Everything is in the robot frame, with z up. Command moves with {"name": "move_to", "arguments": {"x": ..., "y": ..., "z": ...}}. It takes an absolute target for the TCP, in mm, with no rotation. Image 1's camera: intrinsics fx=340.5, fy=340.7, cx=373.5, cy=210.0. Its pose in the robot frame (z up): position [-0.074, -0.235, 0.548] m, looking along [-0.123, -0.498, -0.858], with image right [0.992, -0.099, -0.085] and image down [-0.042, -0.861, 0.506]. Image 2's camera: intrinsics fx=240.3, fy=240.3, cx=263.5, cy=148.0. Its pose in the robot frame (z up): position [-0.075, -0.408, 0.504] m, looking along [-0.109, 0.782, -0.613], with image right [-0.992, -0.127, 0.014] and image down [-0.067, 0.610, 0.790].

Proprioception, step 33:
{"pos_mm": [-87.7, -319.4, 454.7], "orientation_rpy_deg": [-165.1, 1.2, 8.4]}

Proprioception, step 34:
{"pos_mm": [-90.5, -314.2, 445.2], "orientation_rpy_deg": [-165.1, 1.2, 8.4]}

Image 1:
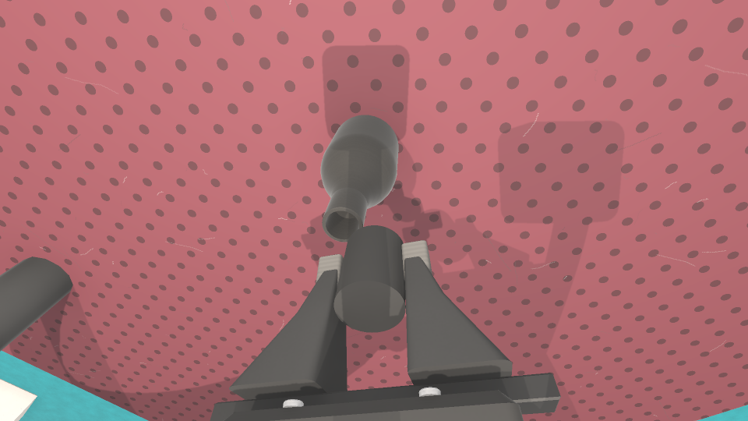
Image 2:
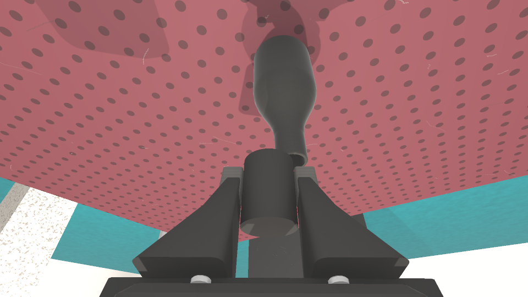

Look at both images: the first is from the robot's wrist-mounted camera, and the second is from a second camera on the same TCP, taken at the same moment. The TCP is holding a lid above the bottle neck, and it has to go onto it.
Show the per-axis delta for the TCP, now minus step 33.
[-2.8, 5.2, -9.5]

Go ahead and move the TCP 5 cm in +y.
{"name": "move_to", "arguments": {"x": -90.5, "y": -264.2, "z": 445.2}}

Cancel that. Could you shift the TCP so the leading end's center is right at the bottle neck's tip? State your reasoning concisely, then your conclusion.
Now at [-90.5, -314.2, 445.2]
Move by [-13.4, 7.5, -6.6]
x: -90.5 - 13.4 = -103.9
y: -314.2 + 7.5 = -306.7
z: 445.2 - 6.6 = 438.6
So: {"name": "move_to", "arguments": {"x": -103.9, "y": -306.7, "z": 438.6}}
